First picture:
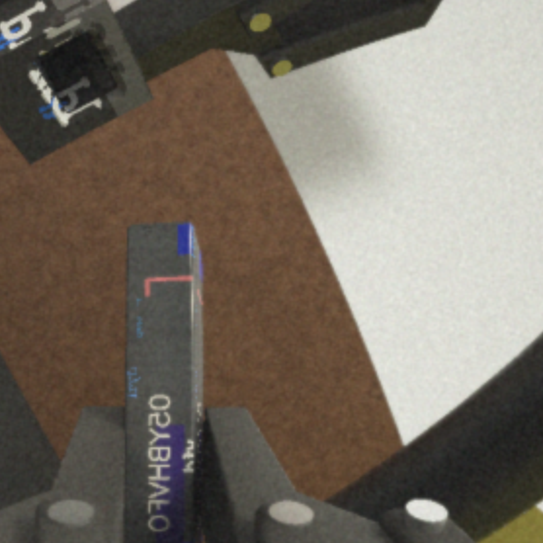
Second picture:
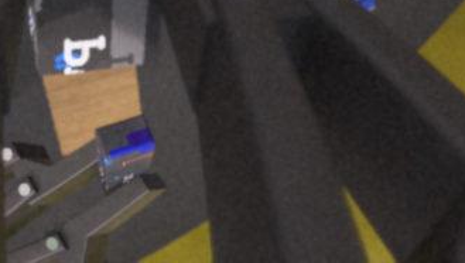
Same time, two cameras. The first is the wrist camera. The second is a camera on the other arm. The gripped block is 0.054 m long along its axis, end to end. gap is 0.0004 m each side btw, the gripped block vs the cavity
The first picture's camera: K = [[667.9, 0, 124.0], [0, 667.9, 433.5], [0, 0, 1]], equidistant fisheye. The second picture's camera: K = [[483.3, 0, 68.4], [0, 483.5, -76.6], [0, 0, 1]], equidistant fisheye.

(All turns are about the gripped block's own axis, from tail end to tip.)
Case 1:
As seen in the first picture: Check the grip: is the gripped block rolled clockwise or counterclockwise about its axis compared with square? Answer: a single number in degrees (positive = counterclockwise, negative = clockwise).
11.2
